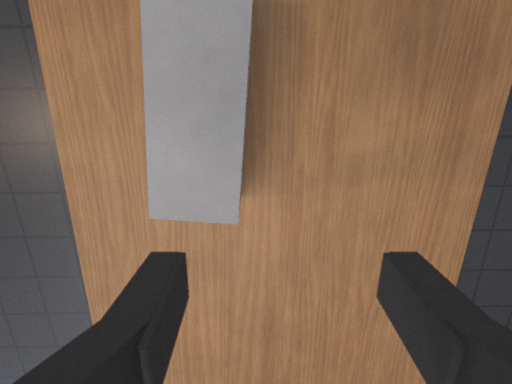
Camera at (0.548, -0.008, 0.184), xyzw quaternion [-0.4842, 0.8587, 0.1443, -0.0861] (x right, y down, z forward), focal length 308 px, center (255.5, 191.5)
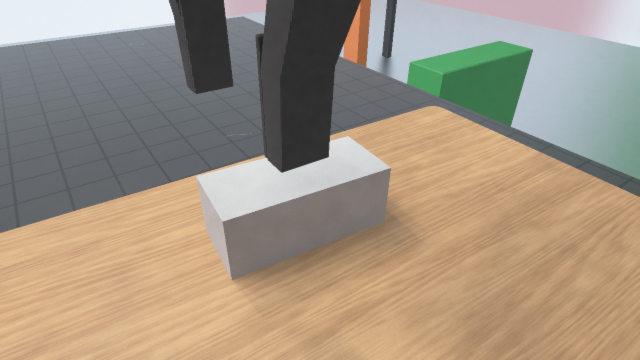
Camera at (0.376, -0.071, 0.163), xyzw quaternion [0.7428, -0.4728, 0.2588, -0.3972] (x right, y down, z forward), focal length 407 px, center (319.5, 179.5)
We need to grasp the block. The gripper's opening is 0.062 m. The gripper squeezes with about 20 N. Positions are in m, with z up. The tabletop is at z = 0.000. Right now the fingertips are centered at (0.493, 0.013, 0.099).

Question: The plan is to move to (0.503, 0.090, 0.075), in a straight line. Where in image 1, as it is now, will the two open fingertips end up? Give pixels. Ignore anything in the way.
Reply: (38, 307) and (183, 307)

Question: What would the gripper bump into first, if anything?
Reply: Nothing

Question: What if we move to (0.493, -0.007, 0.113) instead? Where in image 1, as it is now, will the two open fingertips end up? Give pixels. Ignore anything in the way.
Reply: (238, 273) and (467, 272)

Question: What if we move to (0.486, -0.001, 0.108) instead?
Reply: (236, 288) and (446, 288)

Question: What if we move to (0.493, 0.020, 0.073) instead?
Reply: (187, 244) and (339, 244)

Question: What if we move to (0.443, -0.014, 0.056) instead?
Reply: (311, 275) and (438, 275)
